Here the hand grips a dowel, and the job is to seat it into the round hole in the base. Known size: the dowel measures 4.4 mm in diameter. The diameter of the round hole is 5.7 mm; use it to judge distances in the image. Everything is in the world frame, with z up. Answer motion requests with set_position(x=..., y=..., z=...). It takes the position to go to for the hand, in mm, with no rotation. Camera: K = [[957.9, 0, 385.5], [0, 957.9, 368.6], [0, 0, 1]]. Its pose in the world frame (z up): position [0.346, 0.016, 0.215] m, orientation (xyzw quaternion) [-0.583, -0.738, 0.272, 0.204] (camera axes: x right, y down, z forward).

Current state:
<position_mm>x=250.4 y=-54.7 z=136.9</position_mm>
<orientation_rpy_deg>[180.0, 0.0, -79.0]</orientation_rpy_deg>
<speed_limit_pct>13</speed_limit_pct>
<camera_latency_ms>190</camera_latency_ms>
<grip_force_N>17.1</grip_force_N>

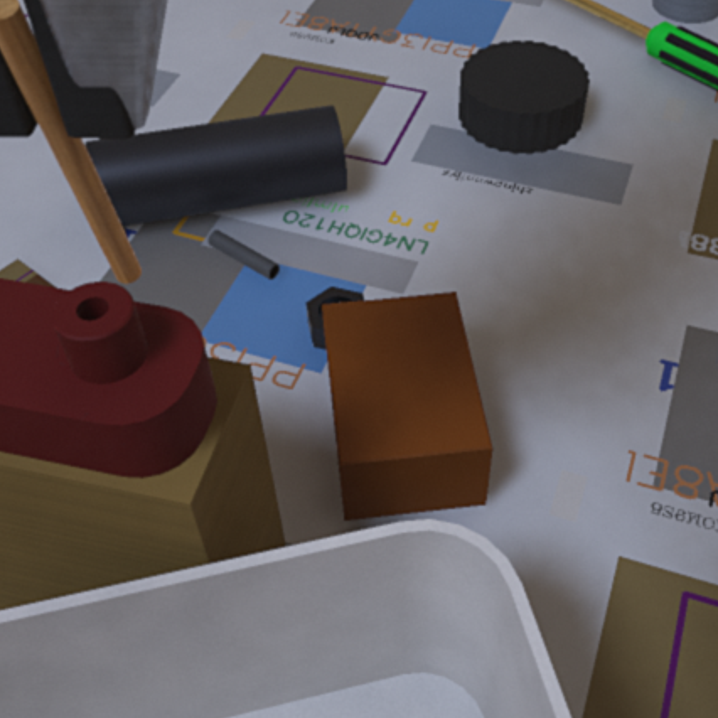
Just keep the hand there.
set_position(x=250.4, y=-54.7, z=136.9)

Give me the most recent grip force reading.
17.1 N
